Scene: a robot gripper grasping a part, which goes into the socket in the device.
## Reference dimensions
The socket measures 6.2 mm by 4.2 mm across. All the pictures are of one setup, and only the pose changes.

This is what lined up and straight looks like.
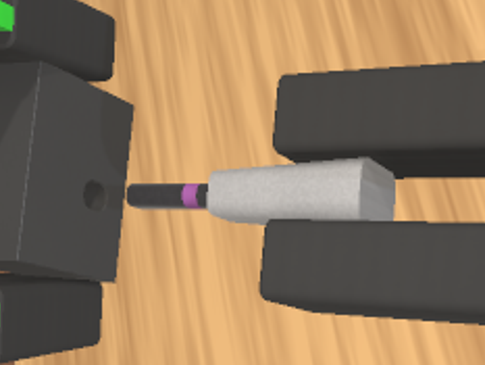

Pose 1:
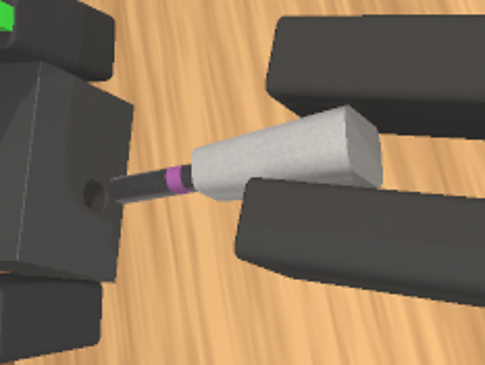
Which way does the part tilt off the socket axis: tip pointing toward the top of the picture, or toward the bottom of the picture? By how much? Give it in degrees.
down, 8.8°
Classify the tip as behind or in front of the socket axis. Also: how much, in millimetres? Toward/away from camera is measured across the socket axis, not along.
in front, 4.3 mm

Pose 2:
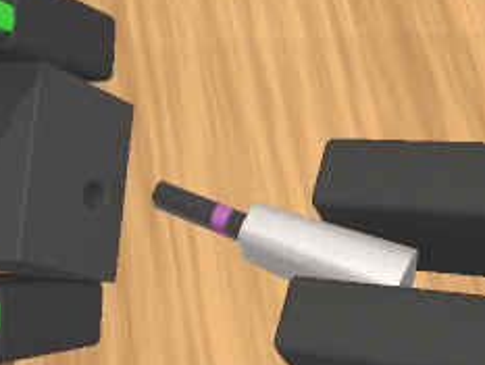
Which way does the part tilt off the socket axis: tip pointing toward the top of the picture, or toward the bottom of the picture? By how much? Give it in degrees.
up, 20.1°
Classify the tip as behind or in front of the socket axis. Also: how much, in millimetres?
in front, 1.1 mm

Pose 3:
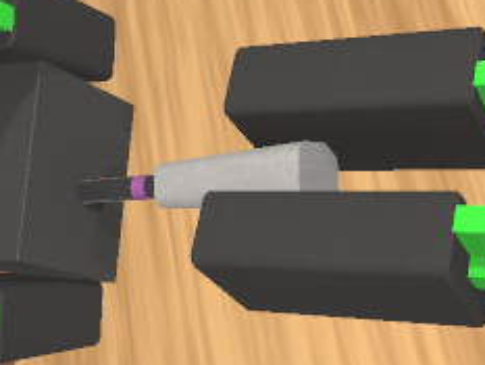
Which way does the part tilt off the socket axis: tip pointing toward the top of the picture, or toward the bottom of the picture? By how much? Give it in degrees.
down, 3.3°
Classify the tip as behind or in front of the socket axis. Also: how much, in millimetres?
in front, 3.0 mm

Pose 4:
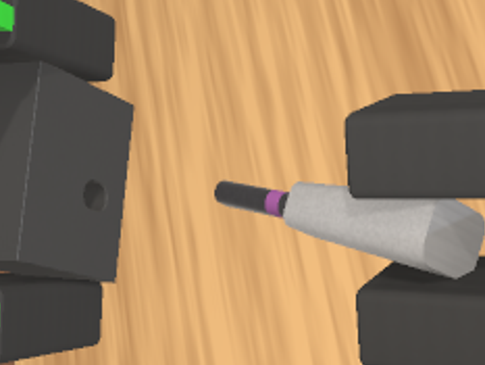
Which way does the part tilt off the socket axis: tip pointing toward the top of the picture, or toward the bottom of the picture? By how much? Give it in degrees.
up, 8.6°
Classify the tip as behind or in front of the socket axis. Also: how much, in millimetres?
behind, 6.2 mm

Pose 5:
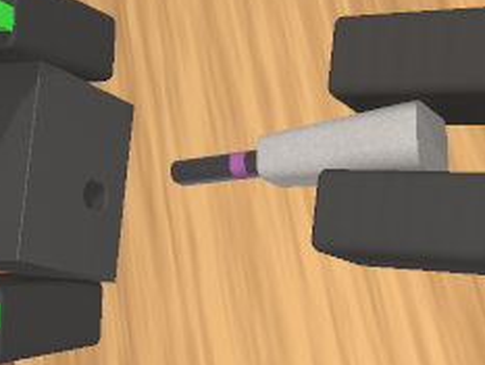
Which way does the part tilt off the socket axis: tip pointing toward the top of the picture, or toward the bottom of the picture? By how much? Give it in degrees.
down, 6.0°
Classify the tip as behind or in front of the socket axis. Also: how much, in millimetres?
behind, 2.3 mm

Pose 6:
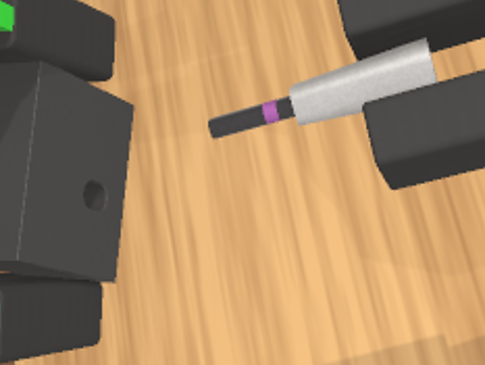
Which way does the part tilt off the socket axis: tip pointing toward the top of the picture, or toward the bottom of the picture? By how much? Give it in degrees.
down, 14.0°
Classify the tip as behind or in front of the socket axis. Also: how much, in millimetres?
behind, 28.1 mm

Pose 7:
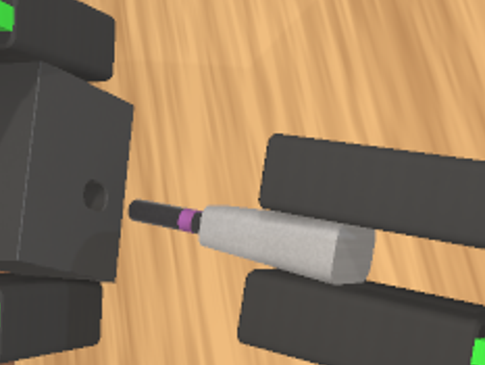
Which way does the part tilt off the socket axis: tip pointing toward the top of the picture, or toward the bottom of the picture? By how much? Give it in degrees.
up, 8.7°
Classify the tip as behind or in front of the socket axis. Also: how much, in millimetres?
behind, 9.3 mm
